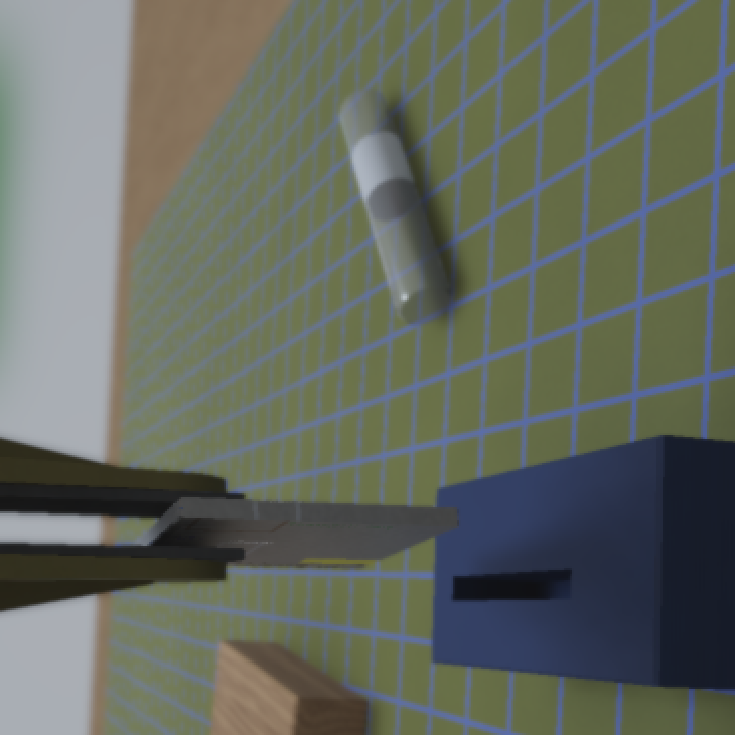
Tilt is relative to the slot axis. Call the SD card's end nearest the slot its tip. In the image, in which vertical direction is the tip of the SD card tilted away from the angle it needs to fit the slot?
Up

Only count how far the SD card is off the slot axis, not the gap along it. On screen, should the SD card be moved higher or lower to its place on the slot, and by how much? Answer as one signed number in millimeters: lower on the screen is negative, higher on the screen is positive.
-5 mm

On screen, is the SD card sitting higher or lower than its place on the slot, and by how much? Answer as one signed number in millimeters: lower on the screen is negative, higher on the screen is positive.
+5 mm

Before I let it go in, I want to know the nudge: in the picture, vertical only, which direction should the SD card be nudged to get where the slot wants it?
Down

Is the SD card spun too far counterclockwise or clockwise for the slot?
Counterclockwise

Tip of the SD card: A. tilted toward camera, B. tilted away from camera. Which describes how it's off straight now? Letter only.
B

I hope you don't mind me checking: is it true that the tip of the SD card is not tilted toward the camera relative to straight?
Yes

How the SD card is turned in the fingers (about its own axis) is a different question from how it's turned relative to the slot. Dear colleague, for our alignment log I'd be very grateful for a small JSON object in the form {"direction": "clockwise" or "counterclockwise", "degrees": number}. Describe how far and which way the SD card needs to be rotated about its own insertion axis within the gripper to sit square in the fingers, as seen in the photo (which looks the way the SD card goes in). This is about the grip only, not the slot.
{"direction": "clockwise", "degrees": 9}

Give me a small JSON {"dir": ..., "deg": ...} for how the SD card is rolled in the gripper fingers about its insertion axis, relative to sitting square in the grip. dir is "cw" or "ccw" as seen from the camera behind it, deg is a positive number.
{"dir": "ccw", "deg": 9}

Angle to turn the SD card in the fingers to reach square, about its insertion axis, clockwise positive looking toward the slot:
+9°
